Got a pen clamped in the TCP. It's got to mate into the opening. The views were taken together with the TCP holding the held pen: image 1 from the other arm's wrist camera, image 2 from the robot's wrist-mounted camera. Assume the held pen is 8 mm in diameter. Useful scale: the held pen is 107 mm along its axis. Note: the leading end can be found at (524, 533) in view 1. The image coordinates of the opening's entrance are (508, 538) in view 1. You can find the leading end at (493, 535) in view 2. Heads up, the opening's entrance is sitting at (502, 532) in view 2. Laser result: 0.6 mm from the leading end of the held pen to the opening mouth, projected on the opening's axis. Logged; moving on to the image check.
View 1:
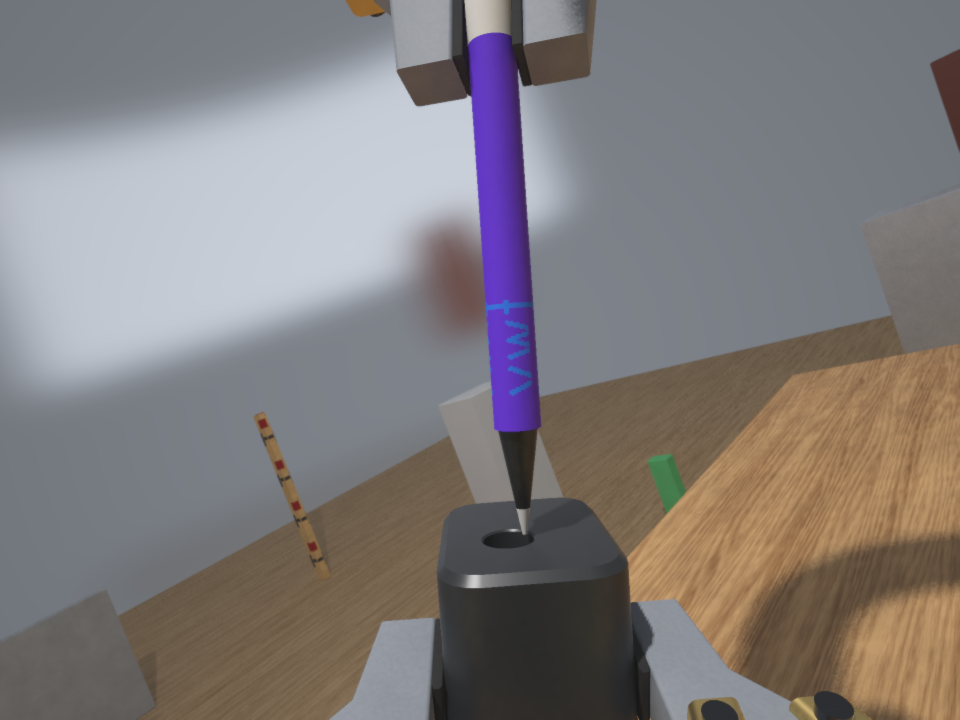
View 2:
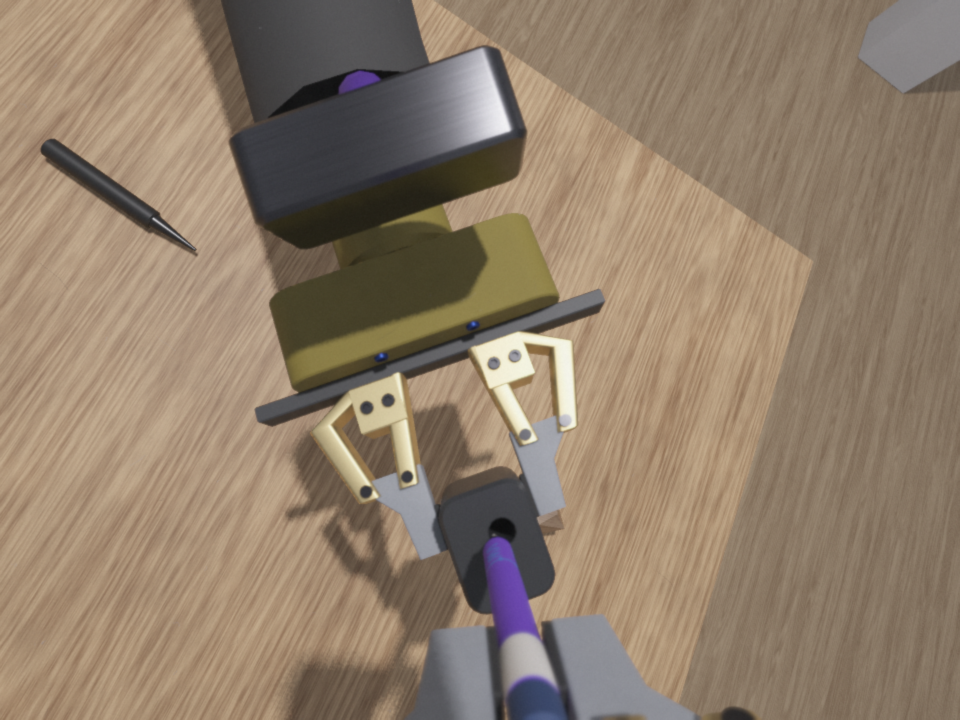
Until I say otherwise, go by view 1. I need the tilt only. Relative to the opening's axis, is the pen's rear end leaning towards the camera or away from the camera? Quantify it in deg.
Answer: 0 deg
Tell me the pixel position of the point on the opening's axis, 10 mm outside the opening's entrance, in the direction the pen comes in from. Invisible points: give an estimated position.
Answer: (504, 480)
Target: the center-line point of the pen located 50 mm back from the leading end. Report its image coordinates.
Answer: (505, 240)
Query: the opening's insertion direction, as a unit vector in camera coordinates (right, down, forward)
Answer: [0.07, 1.00, 0.04]
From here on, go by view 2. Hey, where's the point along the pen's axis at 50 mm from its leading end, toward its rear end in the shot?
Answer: (506, 591)
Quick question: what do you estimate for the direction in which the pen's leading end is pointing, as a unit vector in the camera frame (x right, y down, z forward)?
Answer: [-0.04, 0.06, 1.00]
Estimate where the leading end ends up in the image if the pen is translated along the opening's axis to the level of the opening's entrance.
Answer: (493, 535)
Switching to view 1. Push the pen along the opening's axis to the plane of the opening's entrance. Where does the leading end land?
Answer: (525, 537)
